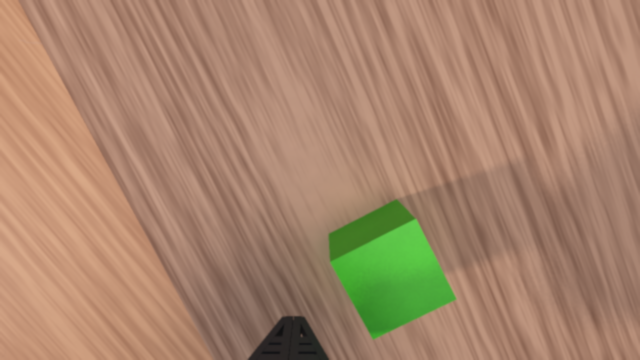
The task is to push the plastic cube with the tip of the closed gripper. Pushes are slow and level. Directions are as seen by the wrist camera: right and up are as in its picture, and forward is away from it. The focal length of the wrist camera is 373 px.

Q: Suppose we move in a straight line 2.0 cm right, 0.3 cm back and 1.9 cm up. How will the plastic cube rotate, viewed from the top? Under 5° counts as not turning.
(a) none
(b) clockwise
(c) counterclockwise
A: b
